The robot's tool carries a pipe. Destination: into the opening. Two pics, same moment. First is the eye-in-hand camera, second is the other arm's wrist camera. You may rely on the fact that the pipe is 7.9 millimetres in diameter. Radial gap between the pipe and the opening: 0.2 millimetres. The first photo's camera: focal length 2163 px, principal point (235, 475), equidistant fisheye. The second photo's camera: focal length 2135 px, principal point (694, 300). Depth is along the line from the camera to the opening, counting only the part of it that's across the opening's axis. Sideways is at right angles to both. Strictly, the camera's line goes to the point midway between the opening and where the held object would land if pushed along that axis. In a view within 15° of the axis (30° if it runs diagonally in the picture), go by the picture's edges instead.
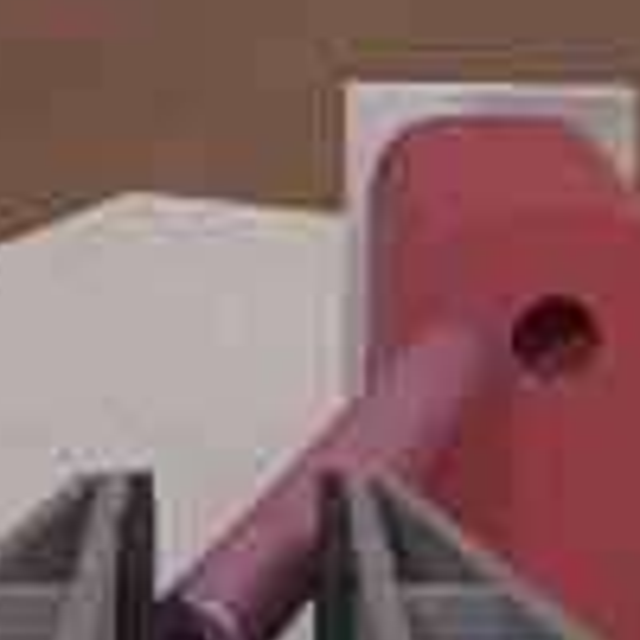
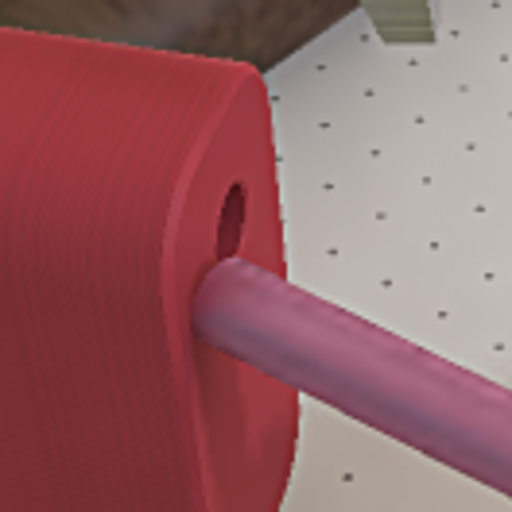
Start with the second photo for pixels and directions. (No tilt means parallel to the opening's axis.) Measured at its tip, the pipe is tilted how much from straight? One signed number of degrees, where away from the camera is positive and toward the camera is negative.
+14°
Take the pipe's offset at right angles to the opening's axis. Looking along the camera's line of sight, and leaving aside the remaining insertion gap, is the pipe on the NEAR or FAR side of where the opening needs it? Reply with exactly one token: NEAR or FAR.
NEAR
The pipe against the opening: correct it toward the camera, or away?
away
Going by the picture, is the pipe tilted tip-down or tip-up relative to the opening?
tip-up
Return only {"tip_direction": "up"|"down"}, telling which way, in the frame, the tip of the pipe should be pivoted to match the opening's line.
{"tip_direction": "down"}
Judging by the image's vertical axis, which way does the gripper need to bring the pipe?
Up
